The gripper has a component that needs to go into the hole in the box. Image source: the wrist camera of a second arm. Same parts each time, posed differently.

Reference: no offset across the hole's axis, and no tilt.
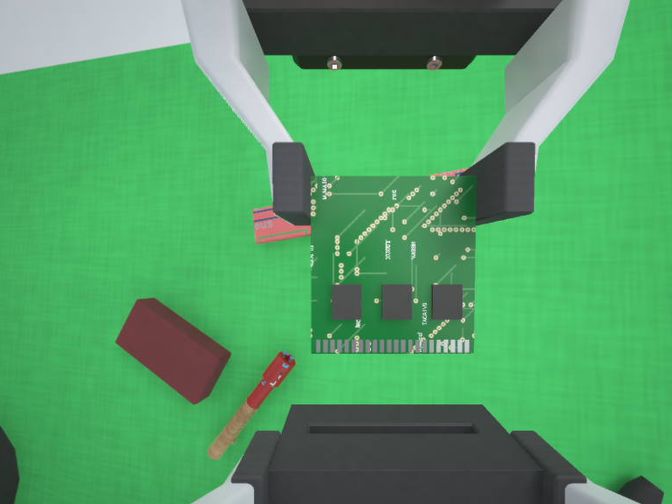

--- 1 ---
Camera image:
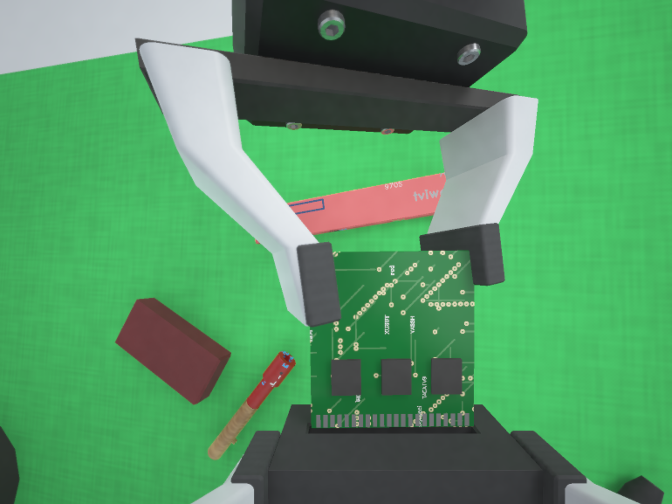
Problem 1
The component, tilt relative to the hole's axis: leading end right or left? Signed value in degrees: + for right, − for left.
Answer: 0.6
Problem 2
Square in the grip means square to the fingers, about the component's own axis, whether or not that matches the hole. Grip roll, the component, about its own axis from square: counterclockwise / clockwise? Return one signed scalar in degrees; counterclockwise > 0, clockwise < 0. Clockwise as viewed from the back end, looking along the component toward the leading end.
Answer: -22.2
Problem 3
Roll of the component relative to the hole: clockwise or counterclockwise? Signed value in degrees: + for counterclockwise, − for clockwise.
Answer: 0.0
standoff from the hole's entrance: 0.9 mm

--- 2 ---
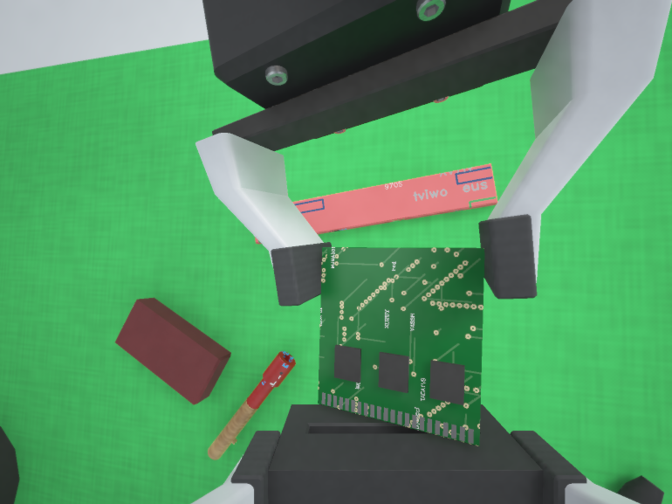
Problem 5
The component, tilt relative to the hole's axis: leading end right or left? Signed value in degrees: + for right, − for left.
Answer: -1.3
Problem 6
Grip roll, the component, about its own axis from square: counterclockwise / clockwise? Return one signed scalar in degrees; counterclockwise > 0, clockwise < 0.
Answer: 0.5
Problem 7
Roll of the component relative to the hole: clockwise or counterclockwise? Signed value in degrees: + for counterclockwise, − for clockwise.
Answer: -22.9
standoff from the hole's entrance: 2.0 mm

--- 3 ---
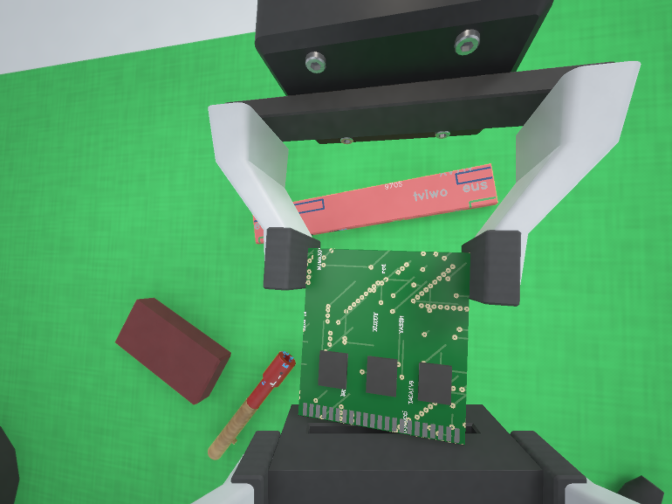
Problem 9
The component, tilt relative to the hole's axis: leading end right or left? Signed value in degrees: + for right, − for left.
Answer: -2.3
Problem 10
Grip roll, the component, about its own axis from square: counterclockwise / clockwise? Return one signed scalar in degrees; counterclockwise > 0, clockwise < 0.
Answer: 0.0
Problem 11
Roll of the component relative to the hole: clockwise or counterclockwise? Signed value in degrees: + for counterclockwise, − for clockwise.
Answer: -12.7
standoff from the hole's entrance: 1.4 mm

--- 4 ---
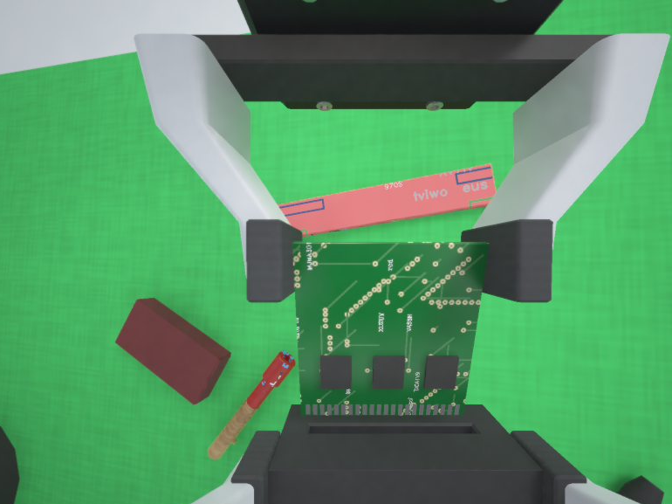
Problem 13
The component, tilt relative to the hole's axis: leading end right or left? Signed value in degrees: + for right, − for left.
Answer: -2.4
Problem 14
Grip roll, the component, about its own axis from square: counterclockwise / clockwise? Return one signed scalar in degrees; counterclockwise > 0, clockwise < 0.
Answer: 0.0
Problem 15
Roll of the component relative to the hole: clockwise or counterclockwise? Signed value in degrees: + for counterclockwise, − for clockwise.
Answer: 0.0
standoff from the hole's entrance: 4.3 mm

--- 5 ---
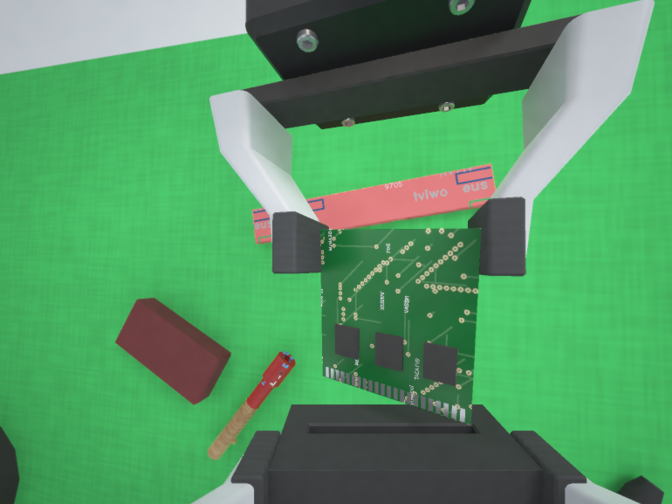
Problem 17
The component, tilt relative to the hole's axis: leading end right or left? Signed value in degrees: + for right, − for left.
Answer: -0.5
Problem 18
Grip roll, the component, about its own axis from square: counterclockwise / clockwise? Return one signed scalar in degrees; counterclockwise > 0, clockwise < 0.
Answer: -13.9
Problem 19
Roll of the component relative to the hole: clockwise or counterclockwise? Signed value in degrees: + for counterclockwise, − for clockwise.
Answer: -30.3
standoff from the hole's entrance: 7.3 mm

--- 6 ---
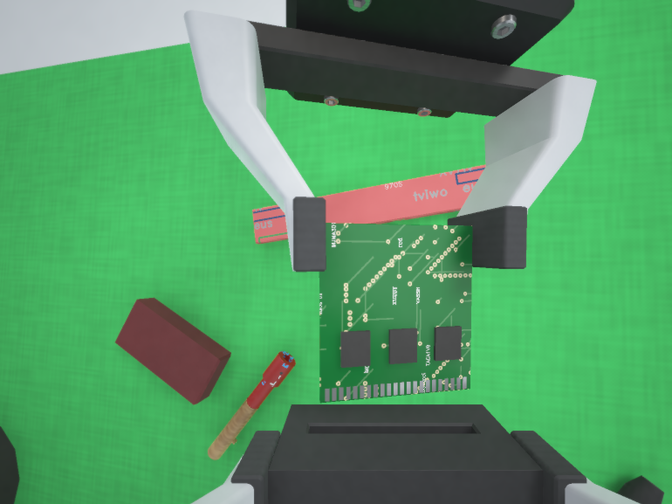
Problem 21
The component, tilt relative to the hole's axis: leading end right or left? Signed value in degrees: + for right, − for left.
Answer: 0.0
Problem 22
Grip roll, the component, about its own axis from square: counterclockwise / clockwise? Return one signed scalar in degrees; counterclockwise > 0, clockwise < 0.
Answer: -2.3
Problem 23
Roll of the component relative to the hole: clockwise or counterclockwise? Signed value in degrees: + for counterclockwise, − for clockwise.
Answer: 9.5
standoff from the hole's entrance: 8.6 mm
